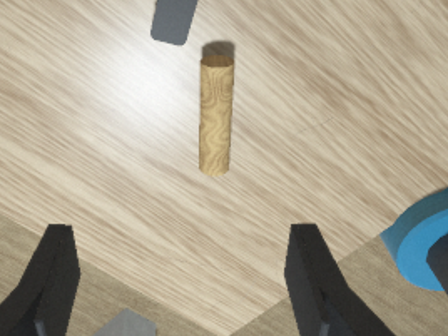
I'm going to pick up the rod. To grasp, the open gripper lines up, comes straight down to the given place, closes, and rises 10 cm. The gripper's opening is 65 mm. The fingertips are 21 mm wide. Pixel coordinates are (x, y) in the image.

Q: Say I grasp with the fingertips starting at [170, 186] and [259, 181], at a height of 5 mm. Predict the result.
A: The fingers miss it, and close on air.
